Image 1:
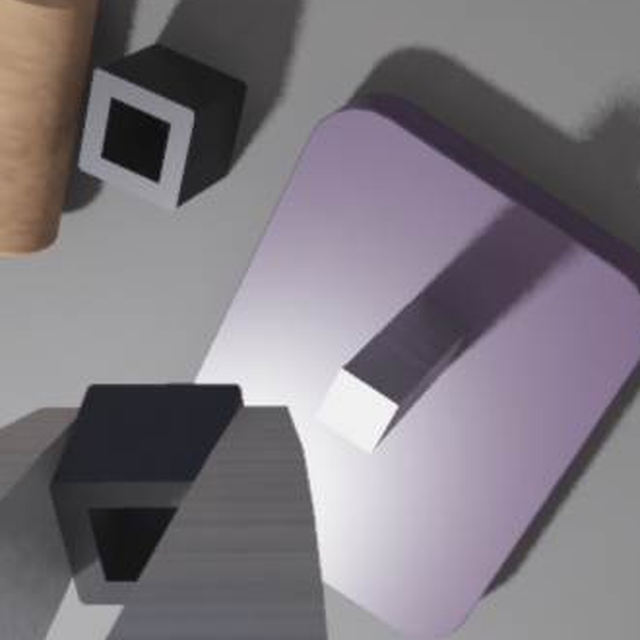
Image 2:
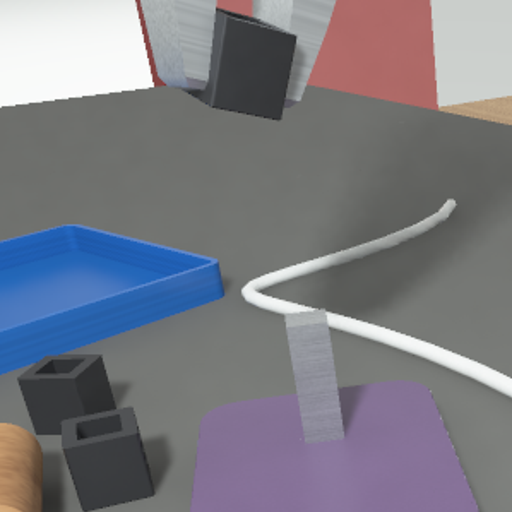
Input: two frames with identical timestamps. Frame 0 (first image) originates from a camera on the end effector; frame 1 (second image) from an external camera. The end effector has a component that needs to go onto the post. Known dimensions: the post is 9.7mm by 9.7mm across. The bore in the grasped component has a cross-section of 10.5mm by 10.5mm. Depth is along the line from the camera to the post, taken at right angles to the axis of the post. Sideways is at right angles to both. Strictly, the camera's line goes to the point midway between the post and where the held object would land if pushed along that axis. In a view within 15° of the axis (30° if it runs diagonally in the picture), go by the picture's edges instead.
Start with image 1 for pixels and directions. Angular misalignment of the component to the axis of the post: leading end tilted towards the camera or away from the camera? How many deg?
5° away

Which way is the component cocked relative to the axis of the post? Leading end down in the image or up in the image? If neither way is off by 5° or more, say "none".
up

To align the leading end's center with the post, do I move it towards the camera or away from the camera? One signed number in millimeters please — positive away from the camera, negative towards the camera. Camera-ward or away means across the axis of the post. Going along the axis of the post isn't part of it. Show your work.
Image 1: leading end at (176, 443), post at (355, 411)
Image 2: leading end at (229, 104), post at (306, 318)
Let g be the gap along the axis, d the offset away from image 1's camera, and s the offset downward in image 1
s ≈ -12.9 mm
In image 1 it looks 16.8 mm out along the axis: 0.59 g + 0.81 d + 0.04 s = 16.8
In image 2 it looks 47.9 mm out along the axis: 0.95 g - 0.31 d - 0.08 s = 47.9
Solving: g = 45.5 mm, d = -11.8 mm
=> 11.8

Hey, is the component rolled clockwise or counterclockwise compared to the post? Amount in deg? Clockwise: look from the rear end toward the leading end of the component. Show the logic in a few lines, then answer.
Across its leading end, its midline runs from (100, 444) to (251, 442)
Matched to the post, that would run from (102, 415) to (247, 470)
So it's rolled about 28° counterclockwise
=> 28° counterclockwise

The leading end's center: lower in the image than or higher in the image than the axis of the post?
higher

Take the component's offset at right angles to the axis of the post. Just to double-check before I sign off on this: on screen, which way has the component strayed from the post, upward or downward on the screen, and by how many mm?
Upward, 12.9 mm

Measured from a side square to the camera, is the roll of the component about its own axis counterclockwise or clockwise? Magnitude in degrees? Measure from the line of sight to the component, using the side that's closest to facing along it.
22° counterclockwise

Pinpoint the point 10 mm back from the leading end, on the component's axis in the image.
(159, 499)

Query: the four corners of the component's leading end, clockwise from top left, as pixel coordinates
(86, 382), (241, 381), (261, 500), (114, 501)

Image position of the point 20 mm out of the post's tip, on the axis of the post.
(294, 475)

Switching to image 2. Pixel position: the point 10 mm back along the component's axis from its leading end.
(237, 55)

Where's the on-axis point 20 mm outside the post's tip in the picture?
(292, 232)

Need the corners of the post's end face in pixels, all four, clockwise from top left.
(284, 313), (325, 308), (328, 322), (286, 327)

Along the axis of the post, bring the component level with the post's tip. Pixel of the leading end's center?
(264, 303)

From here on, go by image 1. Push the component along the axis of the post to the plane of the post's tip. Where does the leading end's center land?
(340, 298)

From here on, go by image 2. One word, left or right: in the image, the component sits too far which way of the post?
left

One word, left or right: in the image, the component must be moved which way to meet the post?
right
